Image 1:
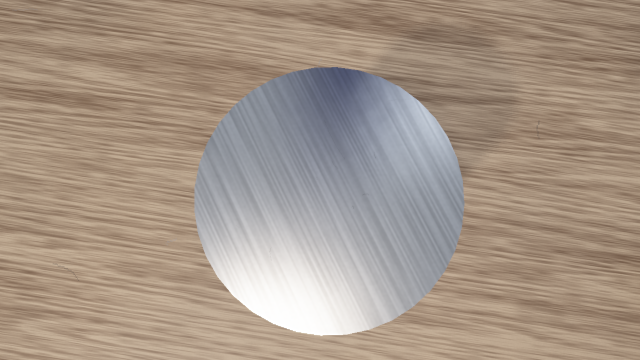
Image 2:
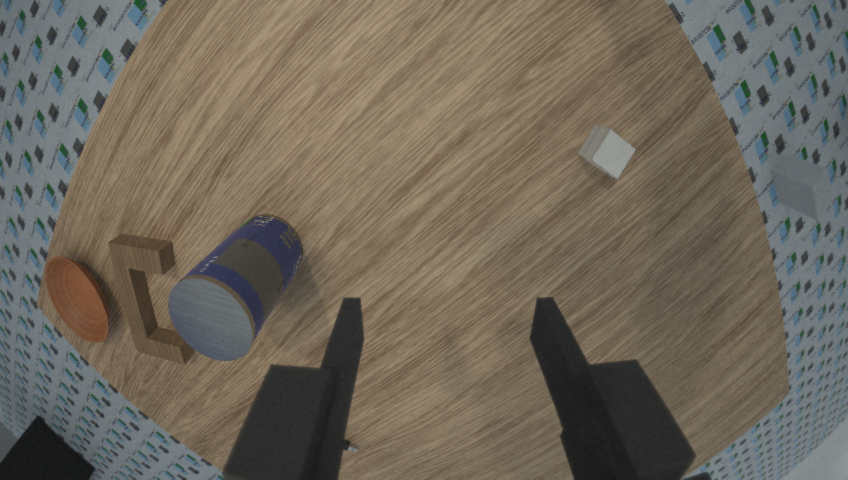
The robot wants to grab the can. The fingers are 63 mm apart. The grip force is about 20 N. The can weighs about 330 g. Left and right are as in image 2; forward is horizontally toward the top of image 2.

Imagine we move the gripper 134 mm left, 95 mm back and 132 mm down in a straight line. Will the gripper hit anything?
Yes
